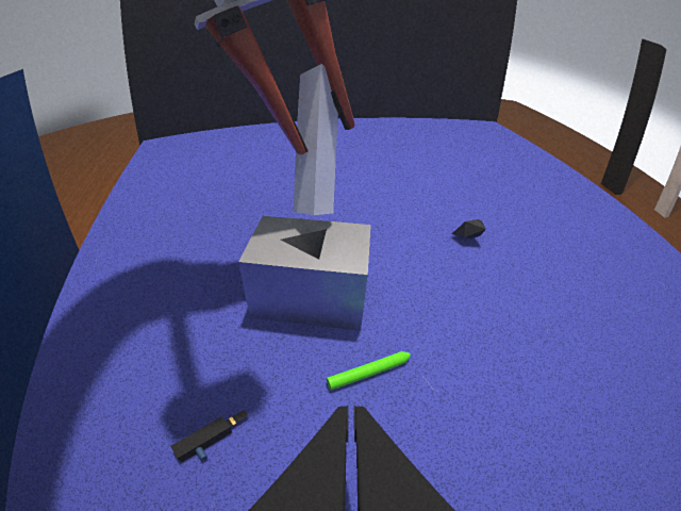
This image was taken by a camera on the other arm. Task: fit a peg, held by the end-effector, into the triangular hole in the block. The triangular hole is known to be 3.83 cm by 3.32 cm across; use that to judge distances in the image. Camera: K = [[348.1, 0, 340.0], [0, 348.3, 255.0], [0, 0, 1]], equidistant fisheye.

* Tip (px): [313, 213]
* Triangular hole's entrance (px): [308, 242]
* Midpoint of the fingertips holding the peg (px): [327, 140]
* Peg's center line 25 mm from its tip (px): [314, 180]
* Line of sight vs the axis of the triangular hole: 54°
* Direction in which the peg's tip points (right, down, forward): [-0.05, 0.98, 0.19]
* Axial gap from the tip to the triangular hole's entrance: 15 mm
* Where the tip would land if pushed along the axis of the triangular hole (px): [313, 229]
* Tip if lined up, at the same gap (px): [308, 225]
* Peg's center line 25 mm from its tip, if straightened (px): [313, 183]
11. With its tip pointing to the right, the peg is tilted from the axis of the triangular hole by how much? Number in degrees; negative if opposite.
-3
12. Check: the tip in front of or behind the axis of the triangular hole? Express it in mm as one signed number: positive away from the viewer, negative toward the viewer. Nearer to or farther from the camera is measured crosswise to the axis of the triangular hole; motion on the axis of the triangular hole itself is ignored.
16
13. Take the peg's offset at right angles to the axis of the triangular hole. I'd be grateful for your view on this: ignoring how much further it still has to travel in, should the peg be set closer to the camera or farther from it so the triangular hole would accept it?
closer
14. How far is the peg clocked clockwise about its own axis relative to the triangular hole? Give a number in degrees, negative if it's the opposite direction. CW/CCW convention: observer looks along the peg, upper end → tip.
20
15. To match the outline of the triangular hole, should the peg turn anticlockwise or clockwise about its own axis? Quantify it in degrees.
20° anticlockwise
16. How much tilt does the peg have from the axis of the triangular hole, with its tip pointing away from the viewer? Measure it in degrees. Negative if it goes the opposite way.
-27
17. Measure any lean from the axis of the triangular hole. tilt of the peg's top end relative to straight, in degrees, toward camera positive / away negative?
-27°
